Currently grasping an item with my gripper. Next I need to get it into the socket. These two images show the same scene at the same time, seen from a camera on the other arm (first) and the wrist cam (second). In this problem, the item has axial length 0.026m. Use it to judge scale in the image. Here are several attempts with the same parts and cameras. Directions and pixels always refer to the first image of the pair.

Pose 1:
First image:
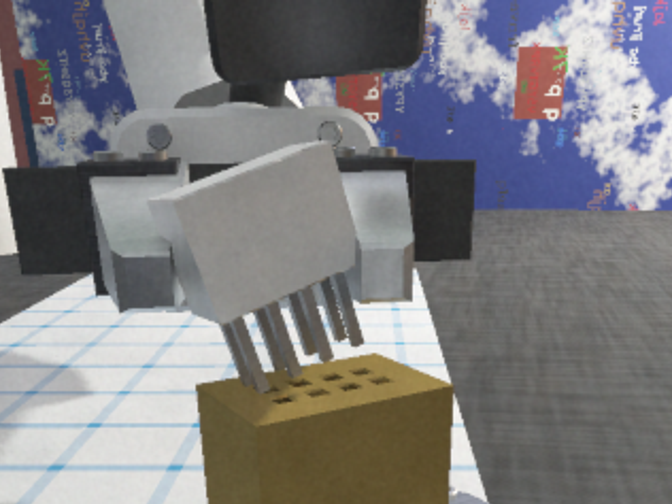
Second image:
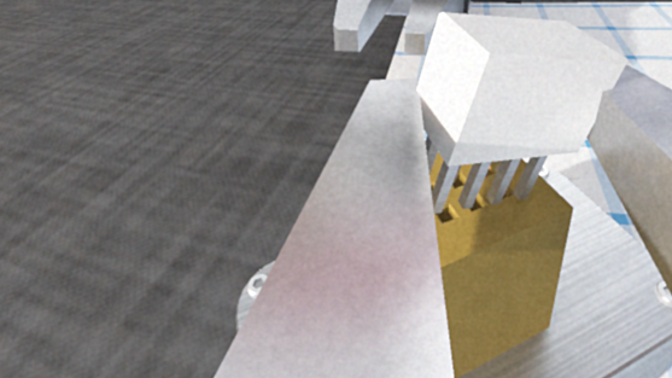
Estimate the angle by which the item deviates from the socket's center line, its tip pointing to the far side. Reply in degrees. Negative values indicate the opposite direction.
3

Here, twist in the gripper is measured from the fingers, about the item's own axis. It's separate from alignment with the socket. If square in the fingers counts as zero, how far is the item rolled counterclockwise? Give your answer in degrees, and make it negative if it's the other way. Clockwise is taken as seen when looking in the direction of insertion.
21

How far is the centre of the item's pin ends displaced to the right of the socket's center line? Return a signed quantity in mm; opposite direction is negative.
-2.7

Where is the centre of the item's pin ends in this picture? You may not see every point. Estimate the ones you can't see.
[303, 364]

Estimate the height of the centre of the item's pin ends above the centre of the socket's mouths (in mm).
2.7 mm

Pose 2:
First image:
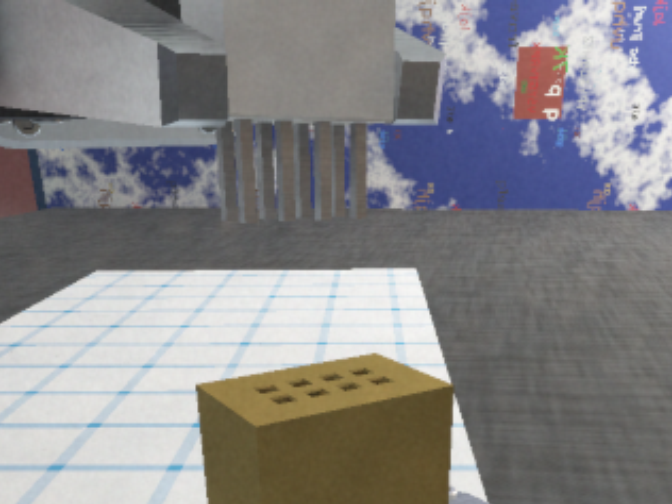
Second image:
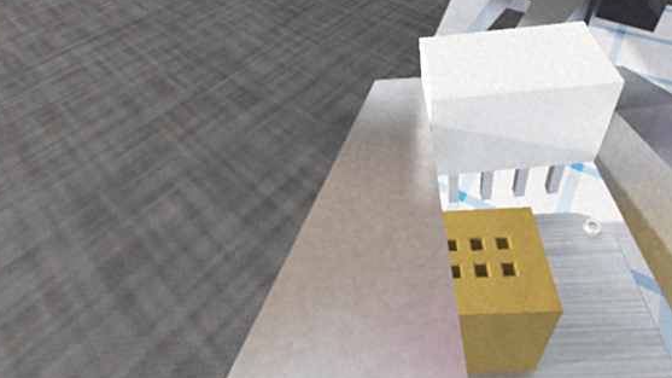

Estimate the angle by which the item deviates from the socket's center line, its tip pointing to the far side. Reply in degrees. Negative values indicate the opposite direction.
-3

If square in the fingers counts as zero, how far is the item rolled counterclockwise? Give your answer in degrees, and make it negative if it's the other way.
2

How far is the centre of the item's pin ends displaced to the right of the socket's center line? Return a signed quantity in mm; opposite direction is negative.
-3.1

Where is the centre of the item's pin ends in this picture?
[295, 219]

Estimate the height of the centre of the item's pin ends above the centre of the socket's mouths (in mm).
22.2 mm

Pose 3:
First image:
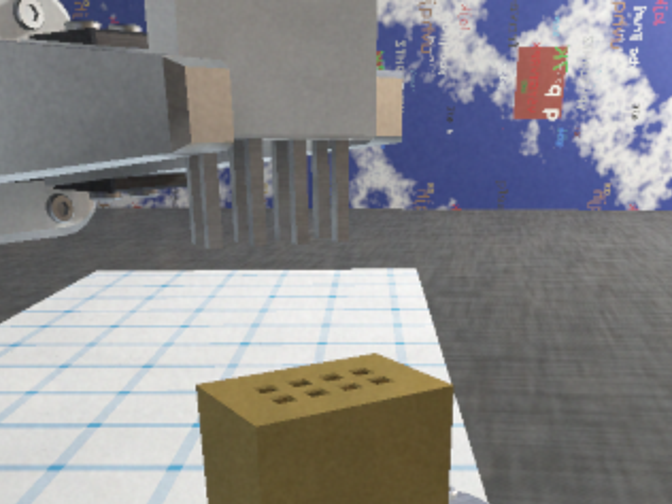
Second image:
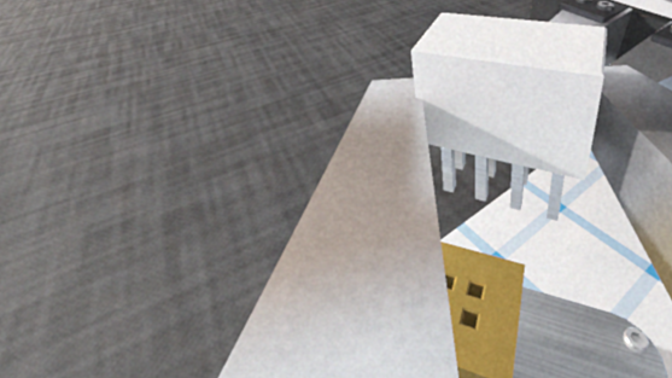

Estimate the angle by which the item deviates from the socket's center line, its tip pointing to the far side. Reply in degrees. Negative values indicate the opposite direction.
-2

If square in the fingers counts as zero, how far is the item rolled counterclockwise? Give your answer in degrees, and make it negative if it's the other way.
-25

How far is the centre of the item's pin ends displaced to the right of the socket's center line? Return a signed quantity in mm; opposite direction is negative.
-6.0

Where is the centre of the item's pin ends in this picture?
[271, 242]

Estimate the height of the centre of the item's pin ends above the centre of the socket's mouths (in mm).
20.6 mm

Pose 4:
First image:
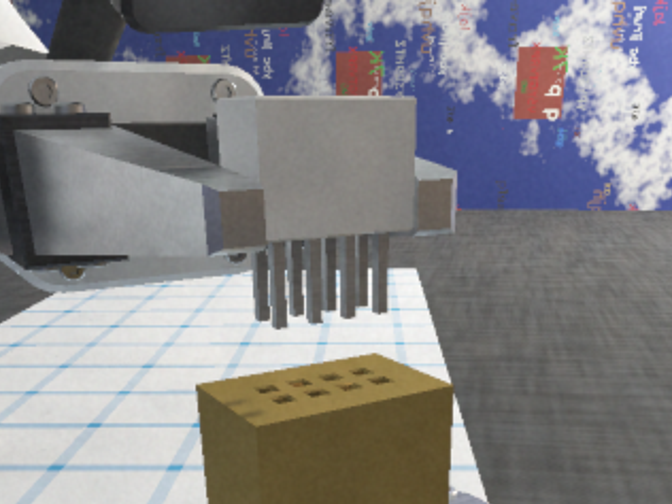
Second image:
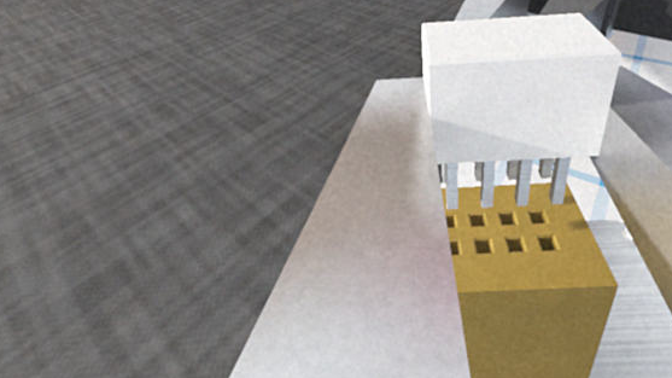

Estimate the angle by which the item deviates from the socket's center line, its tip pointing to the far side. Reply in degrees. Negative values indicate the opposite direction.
0

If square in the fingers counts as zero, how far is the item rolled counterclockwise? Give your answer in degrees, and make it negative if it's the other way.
0

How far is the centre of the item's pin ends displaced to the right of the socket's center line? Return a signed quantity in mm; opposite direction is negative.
0.0

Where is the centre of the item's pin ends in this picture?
[322, 316]

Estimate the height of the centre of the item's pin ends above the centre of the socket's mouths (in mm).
9.5 mm
